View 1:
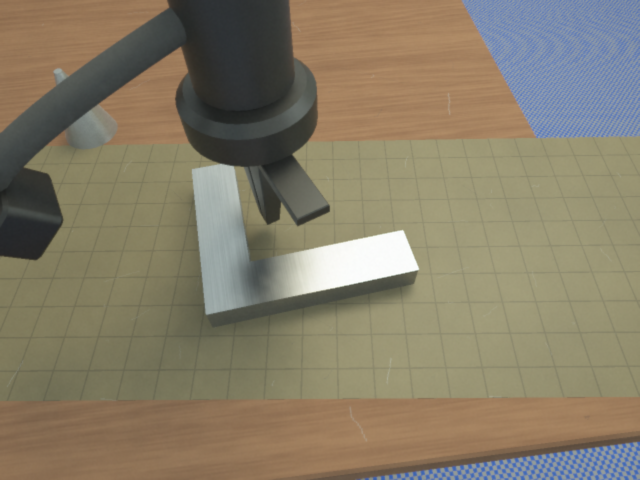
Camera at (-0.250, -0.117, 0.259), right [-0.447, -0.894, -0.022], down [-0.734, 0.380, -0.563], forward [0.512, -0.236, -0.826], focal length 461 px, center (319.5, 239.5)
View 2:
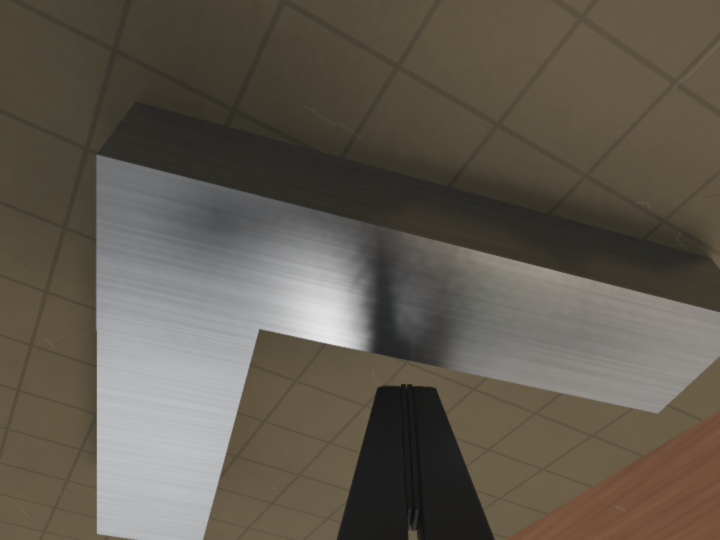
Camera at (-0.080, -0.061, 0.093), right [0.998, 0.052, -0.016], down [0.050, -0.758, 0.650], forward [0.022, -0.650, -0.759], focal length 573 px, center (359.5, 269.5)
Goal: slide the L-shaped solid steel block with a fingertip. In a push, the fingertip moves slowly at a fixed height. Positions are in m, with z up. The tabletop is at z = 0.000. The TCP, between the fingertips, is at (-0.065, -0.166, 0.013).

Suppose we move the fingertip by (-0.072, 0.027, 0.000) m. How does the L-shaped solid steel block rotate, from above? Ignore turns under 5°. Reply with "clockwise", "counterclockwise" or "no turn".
no turn
